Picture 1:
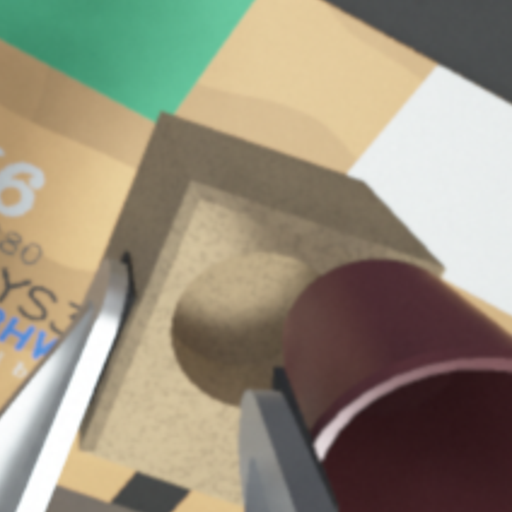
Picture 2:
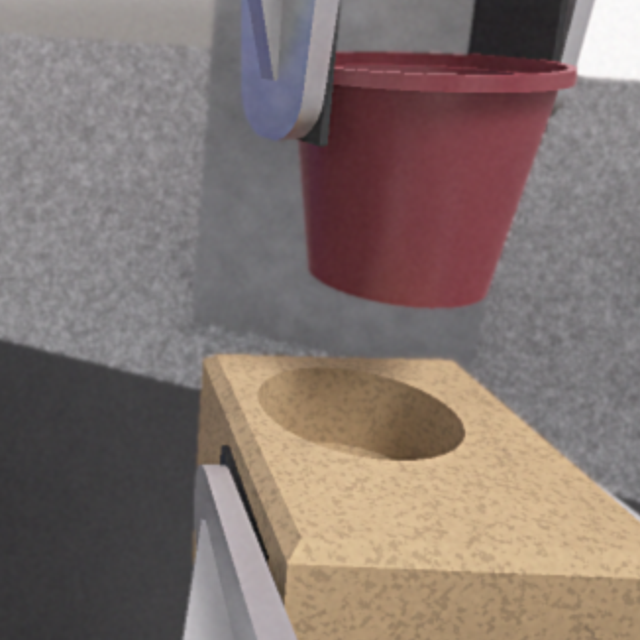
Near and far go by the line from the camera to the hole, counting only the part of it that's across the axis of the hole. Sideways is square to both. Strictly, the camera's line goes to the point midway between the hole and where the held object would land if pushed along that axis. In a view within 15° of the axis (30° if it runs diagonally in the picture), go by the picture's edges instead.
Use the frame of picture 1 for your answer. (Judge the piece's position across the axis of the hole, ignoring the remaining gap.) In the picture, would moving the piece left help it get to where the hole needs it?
Yes
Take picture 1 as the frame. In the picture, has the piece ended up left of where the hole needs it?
No
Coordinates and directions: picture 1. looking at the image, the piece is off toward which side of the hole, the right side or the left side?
the right side
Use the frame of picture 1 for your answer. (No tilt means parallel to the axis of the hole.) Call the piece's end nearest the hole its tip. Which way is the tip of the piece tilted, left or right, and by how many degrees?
Right, 2 degrees
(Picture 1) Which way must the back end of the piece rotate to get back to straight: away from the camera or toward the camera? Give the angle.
Toward the camera, 2°
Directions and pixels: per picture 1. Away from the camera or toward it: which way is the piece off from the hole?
toward
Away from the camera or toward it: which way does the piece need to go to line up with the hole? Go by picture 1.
away
